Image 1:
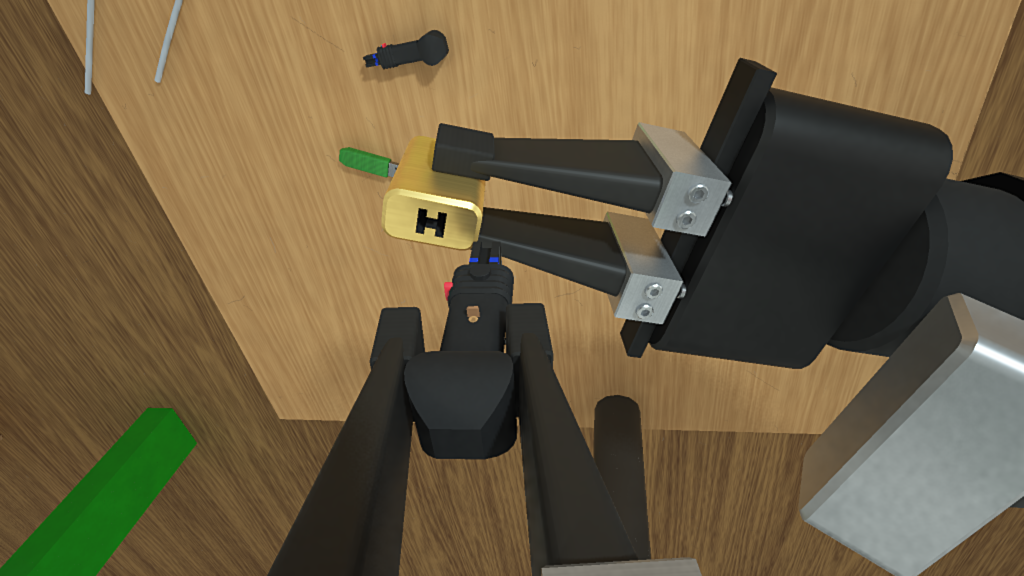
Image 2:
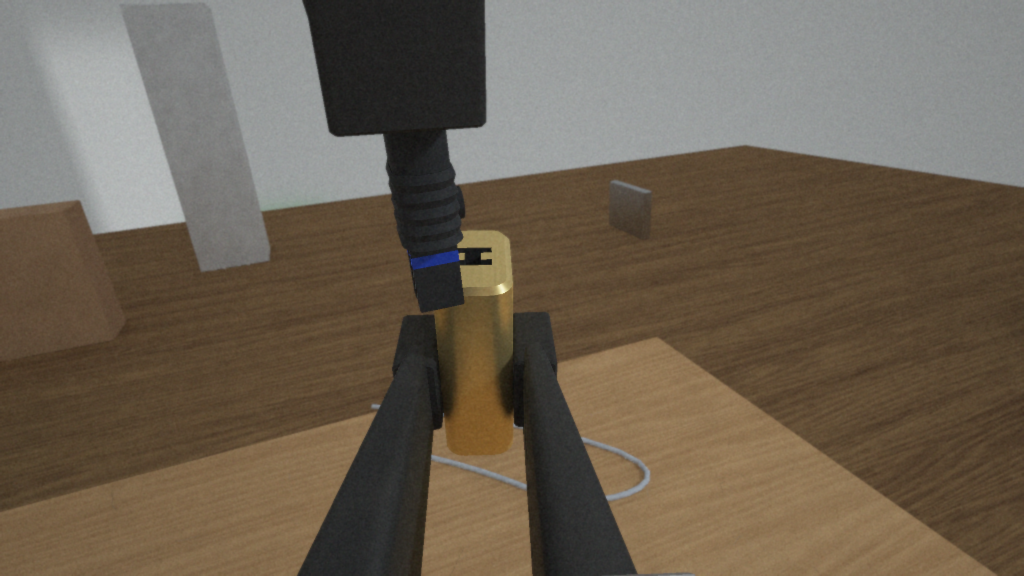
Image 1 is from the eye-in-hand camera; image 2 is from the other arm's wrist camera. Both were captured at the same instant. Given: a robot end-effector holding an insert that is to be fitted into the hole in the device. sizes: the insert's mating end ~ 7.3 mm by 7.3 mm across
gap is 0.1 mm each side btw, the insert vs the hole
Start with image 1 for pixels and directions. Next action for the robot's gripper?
Tilt the insert's rear end 2.5 deg right and 3.4 deg to the near side, pivoting on its leading end. Twist it 15.0 deg clockwise, as seen from its rear end. Move the insert 16.3 mm left and 5.6 mm to the near side. Then slide it straight in.
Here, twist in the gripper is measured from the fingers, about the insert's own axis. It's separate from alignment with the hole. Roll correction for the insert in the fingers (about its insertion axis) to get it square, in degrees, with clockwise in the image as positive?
3.3°
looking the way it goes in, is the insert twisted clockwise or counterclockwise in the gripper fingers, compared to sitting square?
counterclockwise
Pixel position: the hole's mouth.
[431, 223]
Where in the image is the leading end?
[487, 252]
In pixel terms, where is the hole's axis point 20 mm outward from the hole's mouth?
[420, 263]
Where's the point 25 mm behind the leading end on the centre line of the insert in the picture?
[478, 311]
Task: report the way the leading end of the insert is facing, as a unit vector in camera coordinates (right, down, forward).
[0.05, -0.61, 0.79]
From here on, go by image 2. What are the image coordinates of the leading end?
[439, 298]
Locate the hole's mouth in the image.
[472, 256]
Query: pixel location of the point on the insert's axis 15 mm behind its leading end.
[426, 216]
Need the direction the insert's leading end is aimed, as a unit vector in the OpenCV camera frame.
[0.07, 0.87, 0.48]
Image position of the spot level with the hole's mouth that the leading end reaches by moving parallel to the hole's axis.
[439, 301]
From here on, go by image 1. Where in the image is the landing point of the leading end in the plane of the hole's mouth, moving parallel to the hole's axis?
[488, 251]
